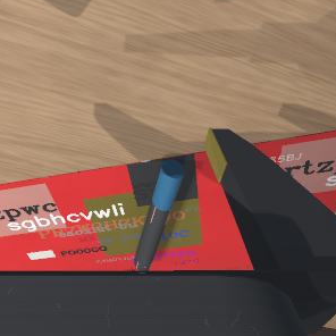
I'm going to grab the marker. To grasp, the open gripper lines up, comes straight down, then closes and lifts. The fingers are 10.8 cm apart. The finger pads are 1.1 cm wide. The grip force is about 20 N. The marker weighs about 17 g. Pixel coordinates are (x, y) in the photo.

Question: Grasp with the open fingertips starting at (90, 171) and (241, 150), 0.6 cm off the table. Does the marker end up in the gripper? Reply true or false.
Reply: false
